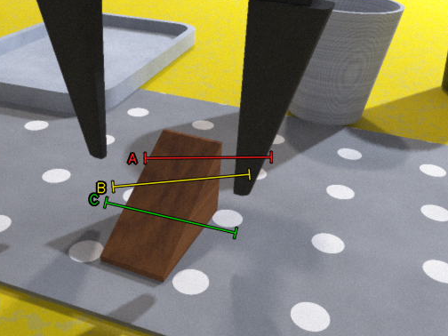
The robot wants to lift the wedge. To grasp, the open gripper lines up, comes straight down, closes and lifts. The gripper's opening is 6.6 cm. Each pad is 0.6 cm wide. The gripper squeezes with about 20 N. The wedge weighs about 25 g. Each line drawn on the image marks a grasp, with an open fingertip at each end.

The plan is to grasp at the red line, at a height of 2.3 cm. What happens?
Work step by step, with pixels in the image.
Open fingertips: (145, 158) and (271, 157)
Way in: clear.
The fingers overlap it by 1.6 cm from their tips.
They only catch its edge, so the first finger pushes it aside.
Answer: A finger catches its edge, and pushes it aside.
